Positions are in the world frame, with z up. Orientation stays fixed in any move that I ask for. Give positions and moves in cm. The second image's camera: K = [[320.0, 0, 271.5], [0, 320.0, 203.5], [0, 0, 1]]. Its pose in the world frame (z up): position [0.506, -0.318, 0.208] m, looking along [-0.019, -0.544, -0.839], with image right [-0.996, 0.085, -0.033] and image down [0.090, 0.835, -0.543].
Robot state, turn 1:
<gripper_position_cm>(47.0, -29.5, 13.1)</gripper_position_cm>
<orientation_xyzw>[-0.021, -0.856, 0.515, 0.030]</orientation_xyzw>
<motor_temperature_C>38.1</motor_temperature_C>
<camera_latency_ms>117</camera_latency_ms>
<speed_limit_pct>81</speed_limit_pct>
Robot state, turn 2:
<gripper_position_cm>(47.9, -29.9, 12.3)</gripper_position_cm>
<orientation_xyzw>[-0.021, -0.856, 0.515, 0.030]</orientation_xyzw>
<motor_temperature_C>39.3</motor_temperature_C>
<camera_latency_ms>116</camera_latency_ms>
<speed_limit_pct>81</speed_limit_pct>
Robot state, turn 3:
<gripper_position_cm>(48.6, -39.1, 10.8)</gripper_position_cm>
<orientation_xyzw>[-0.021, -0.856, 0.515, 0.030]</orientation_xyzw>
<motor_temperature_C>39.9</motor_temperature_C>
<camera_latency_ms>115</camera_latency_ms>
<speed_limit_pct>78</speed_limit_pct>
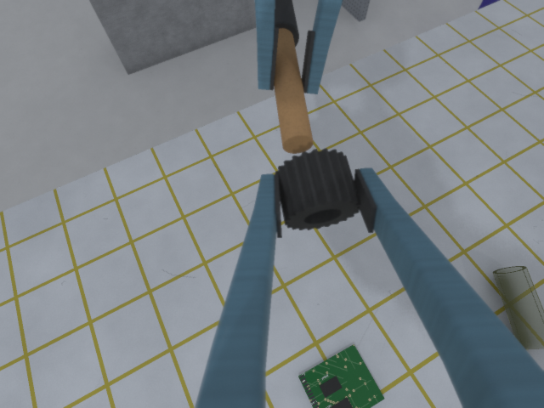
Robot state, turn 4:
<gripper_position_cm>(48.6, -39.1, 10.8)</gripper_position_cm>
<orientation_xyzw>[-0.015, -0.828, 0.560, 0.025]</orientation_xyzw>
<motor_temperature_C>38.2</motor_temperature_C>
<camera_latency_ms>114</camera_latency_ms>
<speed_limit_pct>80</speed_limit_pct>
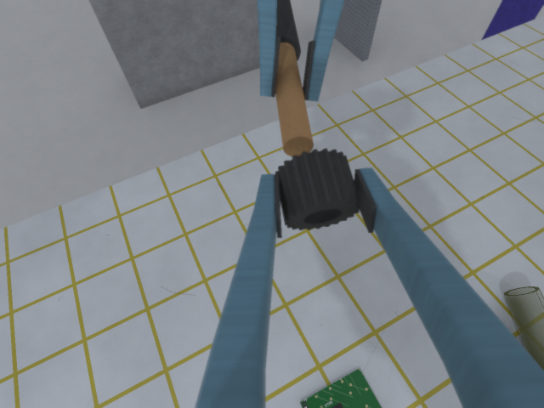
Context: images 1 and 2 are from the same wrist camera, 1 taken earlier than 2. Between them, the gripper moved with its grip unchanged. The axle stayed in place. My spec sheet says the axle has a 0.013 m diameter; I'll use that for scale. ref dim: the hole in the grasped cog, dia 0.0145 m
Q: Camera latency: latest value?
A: 114 ms

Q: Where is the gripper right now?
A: (48.6, -39.1, 10.8)
